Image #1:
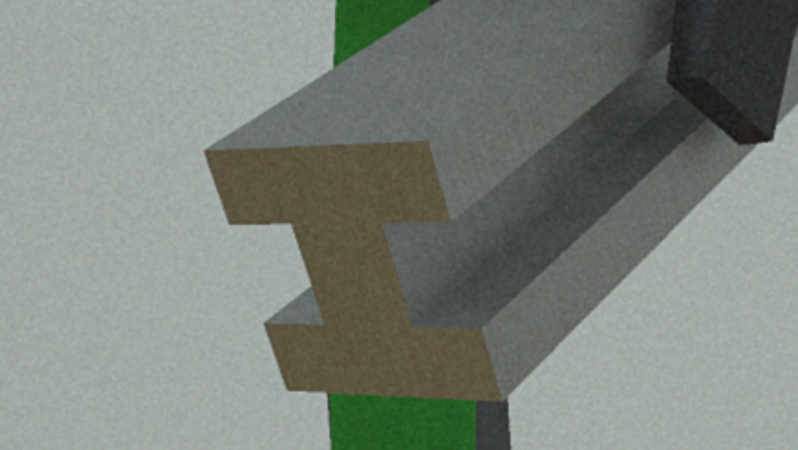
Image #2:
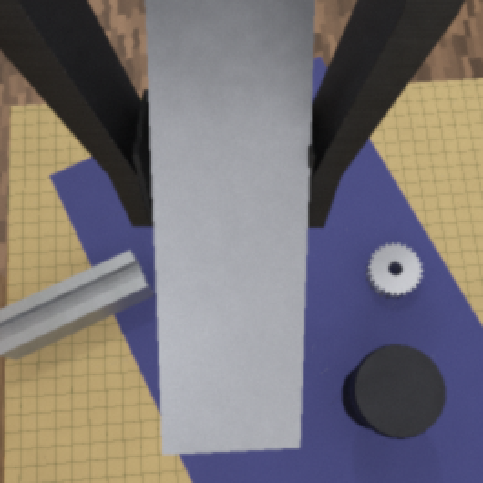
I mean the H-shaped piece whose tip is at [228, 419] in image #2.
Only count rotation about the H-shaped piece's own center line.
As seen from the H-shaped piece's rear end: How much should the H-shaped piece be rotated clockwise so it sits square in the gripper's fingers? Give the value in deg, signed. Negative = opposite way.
6
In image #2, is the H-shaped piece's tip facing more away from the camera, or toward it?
away
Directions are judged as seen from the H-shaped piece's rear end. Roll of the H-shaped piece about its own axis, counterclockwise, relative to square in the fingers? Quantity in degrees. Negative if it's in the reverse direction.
6
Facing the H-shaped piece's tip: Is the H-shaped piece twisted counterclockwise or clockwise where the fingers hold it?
clockwise
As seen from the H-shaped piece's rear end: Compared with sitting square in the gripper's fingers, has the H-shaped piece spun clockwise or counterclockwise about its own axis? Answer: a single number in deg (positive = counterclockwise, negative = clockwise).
6
